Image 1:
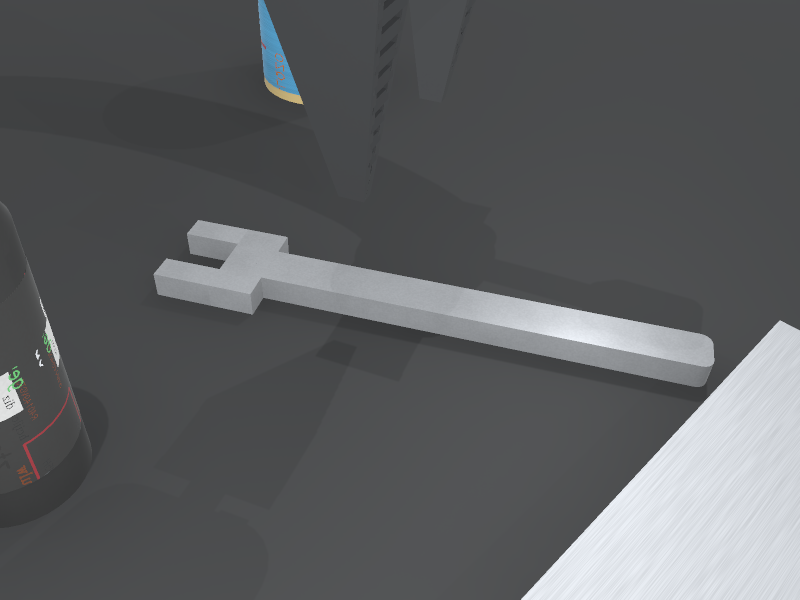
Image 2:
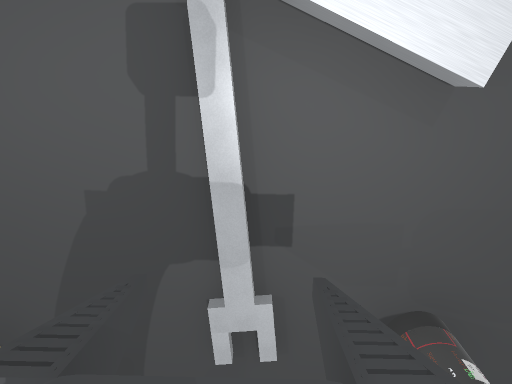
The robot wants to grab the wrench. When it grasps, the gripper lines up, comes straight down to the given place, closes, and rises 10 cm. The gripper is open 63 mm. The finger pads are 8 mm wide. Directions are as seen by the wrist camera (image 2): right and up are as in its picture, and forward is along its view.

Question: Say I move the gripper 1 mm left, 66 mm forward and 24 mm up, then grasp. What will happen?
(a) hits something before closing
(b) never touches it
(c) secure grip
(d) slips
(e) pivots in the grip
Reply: c

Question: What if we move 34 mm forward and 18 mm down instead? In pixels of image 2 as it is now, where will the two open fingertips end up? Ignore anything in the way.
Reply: (167, 305) and (302, 308)

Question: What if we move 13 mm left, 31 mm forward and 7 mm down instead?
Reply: (138, 284) and (275, 286)

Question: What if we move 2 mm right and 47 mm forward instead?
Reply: (178, 261) and (303, 264)

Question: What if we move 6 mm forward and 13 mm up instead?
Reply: (151, 247) and (310, 250)
